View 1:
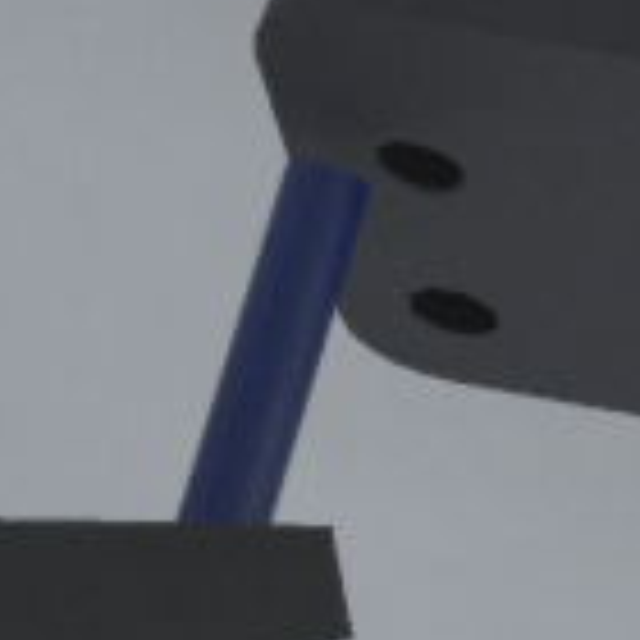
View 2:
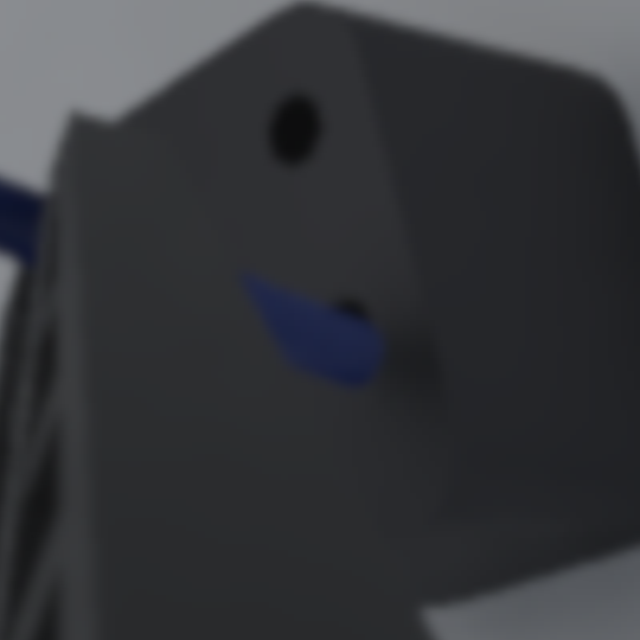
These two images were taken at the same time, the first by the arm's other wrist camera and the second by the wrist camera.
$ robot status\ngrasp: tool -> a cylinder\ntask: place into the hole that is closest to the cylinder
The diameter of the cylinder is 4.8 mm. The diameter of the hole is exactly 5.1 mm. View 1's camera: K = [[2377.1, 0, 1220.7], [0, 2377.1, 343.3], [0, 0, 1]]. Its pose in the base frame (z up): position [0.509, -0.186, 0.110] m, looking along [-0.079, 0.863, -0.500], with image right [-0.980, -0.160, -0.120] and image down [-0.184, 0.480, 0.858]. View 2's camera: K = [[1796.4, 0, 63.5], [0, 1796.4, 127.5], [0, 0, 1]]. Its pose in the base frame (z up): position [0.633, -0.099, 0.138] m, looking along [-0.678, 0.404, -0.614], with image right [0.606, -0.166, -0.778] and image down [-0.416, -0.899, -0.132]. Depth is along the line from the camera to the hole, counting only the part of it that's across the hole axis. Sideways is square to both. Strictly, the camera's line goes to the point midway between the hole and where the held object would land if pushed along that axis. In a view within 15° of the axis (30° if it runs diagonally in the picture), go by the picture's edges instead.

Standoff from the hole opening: 3.5 mm
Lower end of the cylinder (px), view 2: [358, 355]
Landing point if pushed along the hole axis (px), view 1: [347, 128]
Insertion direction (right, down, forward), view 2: [0.78, 0.13, 0.61]
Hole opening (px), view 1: [419, 170]
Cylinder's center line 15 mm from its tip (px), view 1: [252, 426]
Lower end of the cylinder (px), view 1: [328, 177]
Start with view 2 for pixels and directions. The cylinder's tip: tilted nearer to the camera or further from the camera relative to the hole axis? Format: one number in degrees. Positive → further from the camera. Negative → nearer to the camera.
-4.3
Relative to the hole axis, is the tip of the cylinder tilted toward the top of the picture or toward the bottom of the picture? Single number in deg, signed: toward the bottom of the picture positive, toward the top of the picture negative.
12.4
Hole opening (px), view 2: [344, 334]
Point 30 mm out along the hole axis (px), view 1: [256, 634]
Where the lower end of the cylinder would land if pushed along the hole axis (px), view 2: [390, 357]
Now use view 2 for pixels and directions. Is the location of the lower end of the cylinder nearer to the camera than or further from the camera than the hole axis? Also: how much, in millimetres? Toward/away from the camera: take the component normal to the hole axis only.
Nearer, 4.7 mm
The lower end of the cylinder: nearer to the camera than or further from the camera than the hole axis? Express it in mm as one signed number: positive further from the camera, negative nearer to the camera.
-4.7
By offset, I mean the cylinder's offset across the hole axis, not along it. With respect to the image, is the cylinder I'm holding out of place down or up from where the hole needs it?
down
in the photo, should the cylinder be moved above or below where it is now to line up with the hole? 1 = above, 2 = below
1
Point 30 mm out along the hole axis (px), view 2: [31, 305]
